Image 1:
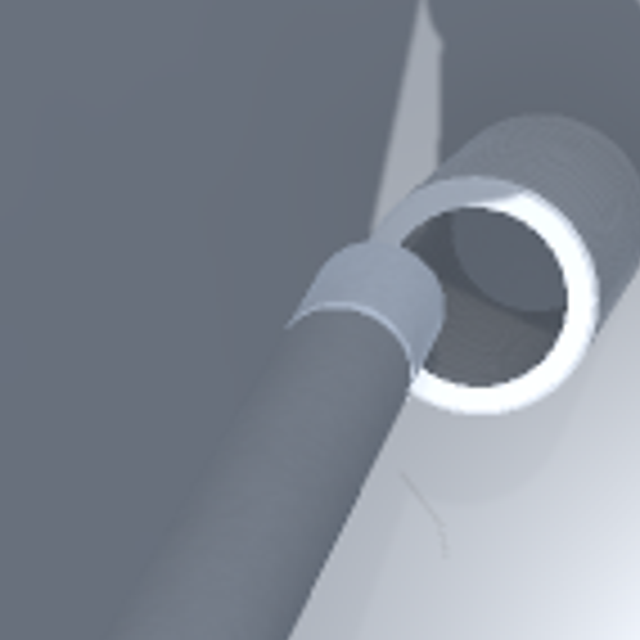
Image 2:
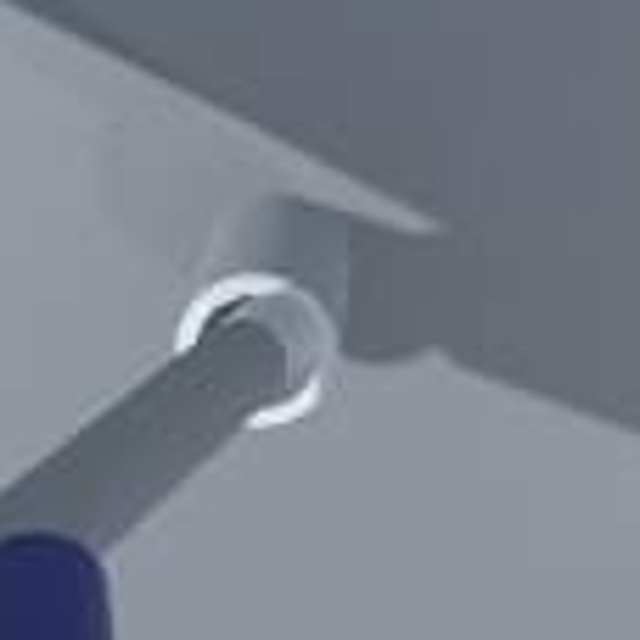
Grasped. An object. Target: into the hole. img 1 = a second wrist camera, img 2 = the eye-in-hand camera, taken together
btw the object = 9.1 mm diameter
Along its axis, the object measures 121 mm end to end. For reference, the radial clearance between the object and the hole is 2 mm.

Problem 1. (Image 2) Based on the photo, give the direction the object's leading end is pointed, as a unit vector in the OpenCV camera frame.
[0.38, -0.28, 0.88]

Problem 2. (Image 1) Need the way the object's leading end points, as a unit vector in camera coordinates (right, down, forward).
[0.06, -0.40, 0.92]

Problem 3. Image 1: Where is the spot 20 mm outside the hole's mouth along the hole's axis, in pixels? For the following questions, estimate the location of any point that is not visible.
[424, 357]

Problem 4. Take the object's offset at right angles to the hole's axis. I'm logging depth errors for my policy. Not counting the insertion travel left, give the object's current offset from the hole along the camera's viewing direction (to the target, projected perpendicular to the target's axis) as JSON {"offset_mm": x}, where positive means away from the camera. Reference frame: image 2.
{"offset_mm": -5.2}

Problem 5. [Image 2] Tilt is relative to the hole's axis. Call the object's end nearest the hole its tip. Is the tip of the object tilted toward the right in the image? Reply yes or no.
yes

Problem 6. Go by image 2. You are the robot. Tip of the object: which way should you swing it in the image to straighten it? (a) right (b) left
b

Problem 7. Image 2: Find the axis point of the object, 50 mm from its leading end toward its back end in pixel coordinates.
[117, 469]

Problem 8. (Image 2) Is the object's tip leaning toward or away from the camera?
It's leaning away from the camera.

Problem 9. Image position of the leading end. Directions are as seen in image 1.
[382, 296]

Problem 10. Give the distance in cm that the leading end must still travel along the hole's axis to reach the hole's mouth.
0.72 cm

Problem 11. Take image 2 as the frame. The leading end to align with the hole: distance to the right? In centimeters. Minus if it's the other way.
-0.17

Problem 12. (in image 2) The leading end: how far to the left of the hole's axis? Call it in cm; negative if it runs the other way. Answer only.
-0.17

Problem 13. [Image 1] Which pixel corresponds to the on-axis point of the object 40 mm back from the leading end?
[231, 575]

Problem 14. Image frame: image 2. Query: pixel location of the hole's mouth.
[256, 353]

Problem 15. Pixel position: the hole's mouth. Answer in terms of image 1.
[476, 297]

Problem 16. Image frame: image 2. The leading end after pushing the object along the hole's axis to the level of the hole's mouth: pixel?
[282, 311]

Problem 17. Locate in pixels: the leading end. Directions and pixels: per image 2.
[277, 333]

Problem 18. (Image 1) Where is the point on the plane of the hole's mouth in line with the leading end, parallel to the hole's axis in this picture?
[402, 277]

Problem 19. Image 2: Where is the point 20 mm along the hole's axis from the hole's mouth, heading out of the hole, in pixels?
[241, 419]

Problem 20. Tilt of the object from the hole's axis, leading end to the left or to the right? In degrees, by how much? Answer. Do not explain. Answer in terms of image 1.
Right, 1.9°

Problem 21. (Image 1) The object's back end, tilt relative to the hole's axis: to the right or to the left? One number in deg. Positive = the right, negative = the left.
-1.9

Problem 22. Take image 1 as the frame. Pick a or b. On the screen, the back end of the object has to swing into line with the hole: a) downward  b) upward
b

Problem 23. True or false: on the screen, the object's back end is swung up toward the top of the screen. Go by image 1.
False
